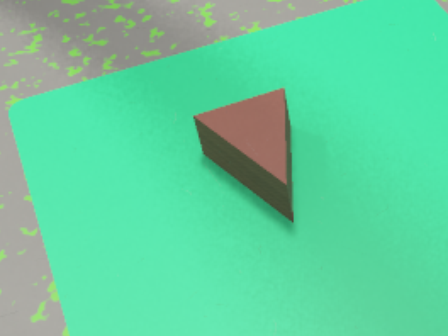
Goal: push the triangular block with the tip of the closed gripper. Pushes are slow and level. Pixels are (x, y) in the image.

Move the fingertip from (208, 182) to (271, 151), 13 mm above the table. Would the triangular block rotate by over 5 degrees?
Yes.
